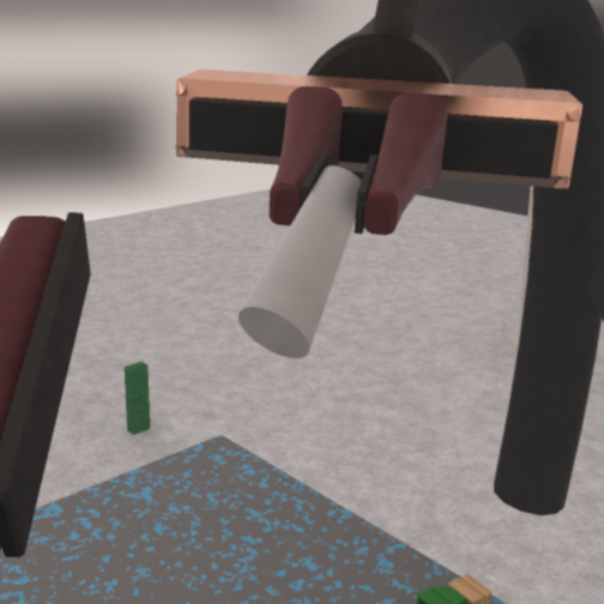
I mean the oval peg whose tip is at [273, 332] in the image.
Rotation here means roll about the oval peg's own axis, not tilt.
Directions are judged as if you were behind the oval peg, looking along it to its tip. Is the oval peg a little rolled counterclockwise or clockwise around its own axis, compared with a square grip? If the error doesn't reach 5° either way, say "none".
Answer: counterclockwise
